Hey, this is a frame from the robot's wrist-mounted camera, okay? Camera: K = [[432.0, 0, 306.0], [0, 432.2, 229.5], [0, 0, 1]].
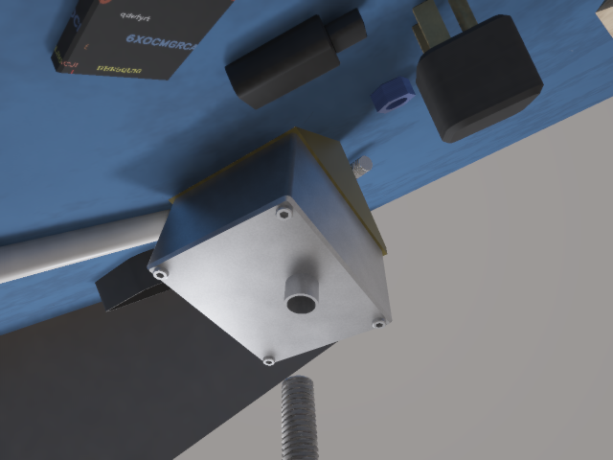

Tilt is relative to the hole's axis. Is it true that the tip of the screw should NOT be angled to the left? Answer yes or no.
yes
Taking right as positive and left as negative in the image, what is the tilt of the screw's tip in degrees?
-4°
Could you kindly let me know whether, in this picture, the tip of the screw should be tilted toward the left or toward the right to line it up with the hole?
The tip should be tilted toward the right.
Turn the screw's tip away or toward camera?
toward
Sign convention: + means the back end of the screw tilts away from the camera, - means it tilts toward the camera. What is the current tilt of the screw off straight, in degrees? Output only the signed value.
-3
